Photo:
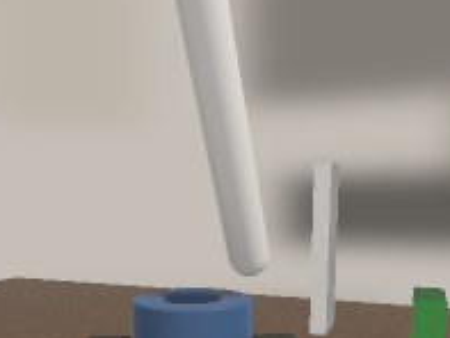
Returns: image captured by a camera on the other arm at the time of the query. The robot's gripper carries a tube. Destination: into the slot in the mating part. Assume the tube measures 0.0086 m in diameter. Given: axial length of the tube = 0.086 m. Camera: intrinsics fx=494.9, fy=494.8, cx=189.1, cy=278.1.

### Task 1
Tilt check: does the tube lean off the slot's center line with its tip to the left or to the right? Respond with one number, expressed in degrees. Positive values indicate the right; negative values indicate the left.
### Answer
10.7
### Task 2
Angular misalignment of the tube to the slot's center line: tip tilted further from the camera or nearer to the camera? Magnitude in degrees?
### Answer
19.3° further
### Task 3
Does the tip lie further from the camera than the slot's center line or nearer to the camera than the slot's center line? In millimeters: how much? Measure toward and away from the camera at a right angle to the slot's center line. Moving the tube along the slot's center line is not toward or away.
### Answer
Hard to tell from this view: somewhere between 0.0 mm and 11.0 mm further. I'd look again from closer, or from another side.
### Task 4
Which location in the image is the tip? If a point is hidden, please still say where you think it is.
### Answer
(252, 273)
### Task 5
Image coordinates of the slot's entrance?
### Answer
(191, 297)
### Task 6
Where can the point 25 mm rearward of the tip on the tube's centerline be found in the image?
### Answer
(231, 161)
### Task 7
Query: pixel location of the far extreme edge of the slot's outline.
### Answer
(192, 292)
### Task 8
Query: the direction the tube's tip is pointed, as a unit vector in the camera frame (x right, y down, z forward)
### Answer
[0.22, 0.87, 0.45]
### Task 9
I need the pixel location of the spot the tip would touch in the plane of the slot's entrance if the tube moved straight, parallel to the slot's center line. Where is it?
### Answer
(251, 294)
